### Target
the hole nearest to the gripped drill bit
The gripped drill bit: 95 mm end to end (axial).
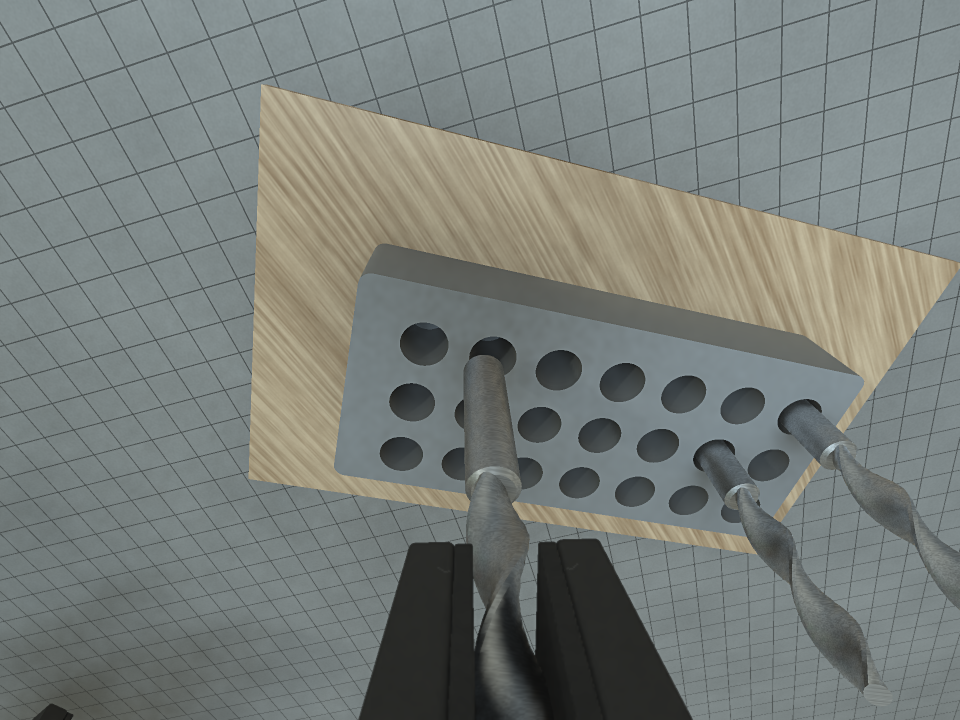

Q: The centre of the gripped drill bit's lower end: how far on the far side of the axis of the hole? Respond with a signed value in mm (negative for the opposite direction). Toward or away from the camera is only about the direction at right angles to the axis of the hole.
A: -4.3
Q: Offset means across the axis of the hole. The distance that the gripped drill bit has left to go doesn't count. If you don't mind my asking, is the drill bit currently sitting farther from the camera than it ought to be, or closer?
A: closer
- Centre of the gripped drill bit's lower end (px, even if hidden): [483, 370]
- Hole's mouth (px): [492, 357]
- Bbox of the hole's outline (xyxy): [469, 336, 516, 378]
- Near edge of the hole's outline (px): [490, 336]
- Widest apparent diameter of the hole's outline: 48 px
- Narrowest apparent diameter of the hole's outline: 42 px
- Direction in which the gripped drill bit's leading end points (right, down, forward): [-0.04, -0.48, 0.88]
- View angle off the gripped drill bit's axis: 29.8°
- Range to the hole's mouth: 14.0 cm
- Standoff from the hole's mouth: 13.9 mm
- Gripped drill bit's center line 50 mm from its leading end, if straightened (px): [496, 524]
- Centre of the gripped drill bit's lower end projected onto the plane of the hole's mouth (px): [481, 345]
